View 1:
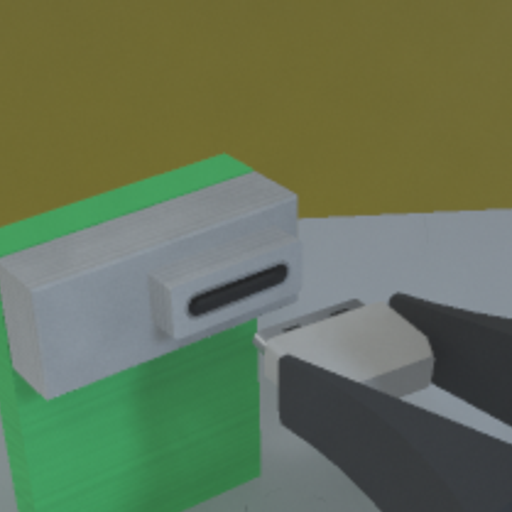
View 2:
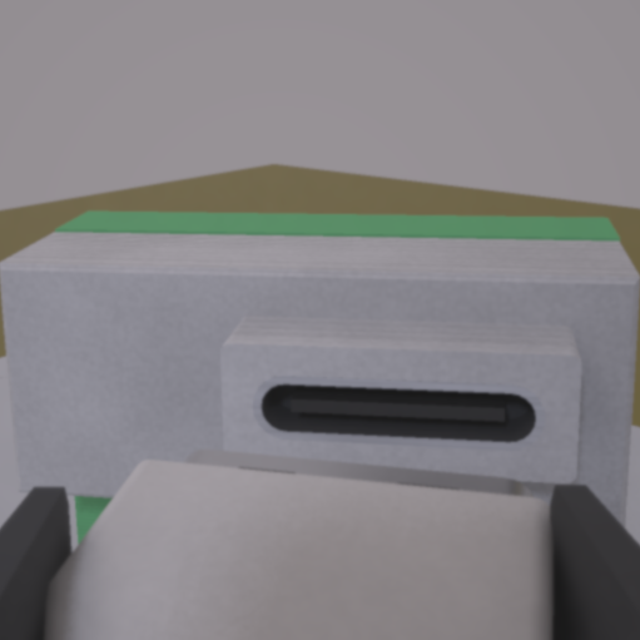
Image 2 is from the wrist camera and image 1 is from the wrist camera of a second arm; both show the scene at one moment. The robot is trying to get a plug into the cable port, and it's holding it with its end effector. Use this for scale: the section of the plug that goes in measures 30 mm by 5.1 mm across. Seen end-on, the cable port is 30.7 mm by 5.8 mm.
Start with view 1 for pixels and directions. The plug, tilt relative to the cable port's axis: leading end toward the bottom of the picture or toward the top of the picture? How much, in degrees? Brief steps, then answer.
Leading end at [307, 322]
20 mm back along its center line: [356, 366]
If it were straight, that would be at [362, 358]
The difference has a component of 9.7 px toward the bottom of the picture
At about 4.56 px/mm, that's 9.7 / 4.56 = 2.1 mm
Its back end leans asin(2.1 / 20) = 6° that way, so its leading end points toward the top of the picture
=> 6° up
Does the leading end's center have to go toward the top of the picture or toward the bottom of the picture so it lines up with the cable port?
down
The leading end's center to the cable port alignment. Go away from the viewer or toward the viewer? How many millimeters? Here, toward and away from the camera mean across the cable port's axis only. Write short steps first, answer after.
View 1: leading end at [307, 322], cable port at [238, 289]
View 2: leading end at [352, 488], cable port at [395, 412]
Let g be the gap along the axis, d the offset away from view 1's camera, and s the offset downward in view 1
s ≈ -2.6 mm
In view 1 it looks 17.5 mm out along the axis: 0.69 g + 0.72 d = 17.5
In view 2 it looks -2.3 mm across the axis (right is positive): 0.82 d - 0.57 s = -2.3
Solving: g = 30.2 mm, d = -4.6 mm
=> 4.6 mm away
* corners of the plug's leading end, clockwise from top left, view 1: [253, 331], [360, 295], [358, 313], [253, 349]
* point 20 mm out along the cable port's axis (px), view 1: [286, 321]
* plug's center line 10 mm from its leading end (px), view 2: [328, 555]
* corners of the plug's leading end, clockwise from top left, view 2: [185, 445], [532, 478], [529, 534], [188, 497]
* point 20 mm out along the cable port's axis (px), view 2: [380, 491]
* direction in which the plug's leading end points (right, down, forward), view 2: [0.24, -0.31, 0.92]
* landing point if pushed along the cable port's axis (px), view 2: [382, 369]
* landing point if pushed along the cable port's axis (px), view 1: [233, 273]
